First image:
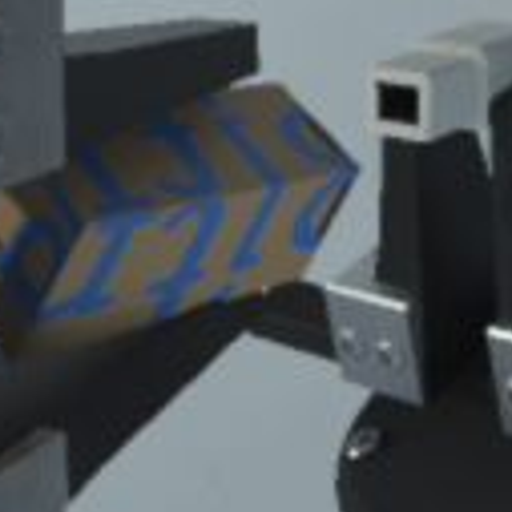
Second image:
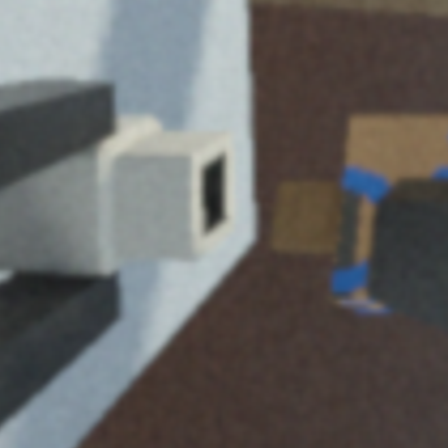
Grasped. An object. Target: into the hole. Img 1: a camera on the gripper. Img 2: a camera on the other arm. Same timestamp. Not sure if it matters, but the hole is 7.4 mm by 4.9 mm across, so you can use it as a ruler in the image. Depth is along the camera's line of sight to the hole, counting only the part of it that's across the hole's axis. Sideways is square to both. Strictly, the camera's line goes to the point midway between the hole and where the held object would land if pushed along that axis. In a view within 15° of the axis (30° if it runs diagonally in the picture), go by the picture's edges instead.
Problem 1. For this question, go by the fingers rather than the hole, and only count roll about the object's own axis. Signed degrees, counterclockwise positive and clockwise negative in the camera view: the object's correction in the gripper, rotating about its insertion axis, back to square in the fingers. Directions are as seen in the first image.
29°

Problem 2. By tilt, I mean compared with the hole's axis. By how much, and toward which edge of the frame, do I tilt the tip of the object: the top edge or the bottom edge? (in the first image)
9° toward the top edge

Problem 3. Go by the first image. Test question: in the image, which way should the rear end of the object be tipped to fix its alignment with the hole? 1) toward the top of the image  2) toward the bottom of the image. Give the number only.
2

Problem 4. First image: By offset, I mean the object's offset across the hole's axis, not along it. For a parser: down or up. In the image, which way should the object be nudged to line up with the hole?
up

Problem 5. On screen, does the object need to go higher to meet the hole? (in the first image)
Yes

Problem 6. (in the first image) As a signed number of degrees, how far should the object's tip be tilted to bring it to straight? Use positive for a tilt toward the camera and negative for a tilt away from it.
+6°

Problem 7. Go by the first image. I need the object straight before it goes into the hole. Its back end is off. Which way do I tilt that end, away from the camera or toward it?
Away from the camera.

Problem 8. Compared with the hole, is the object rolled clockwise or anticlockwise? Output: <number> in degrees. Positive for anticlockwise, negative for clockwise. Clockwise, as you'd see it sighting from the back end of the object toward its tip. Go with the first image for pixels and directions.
-28

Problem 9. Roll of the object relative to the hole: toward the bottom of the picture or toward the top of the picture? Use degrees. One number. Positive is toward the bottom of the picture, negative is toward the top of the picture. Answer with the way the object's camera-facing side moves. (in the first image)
28
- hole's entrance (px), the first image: [397, 103]
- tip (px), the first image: [340, 166]
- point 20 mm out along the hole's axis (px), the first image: [272, 149]
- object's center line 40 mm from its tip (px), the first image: [24, 230]
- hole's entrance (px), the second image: [214, 194]
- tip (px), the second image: [278, 217]
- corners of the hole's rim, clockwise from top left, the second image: [201, 168], [224, 153], [226, 218], [203, 235]
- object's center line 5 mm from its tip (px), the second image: [326, 216]
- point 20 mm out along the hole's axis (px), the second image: [386, 196]
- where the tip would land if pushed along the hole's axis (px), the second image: [189, 215]
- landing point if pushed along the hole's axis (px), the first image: [399, 142]
